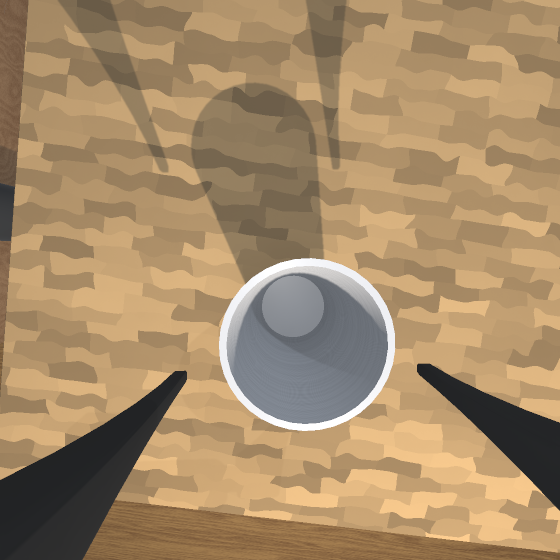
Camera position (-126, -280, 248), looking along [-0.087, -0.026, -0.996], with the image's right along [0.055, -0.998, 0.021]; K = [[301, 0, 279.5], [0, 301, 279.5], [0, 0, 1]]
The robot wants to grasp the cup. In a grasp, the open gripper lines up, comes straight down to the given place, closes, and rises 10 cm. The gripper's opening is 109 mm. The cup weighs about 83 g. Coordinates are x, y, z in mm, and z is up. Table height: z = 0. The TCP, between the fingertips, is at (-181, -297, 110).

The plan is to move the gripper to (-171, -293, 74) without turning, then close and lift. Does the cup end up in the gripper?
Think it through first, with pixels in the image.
Open fingertips: (198, 333) and (383, 327)
Their height above the table: 74 mm
Way in: clear.
The fingers overlap it by 37 mm from their tips.
Width at the pads: 81 mm
Once gripped, the pads press on it head-on.
Weight: about 83 g
Center of mass: (297, 319), 2 mm horizontally from the middle of where it's gripped
The pads can hold that.
Answer: Yes.
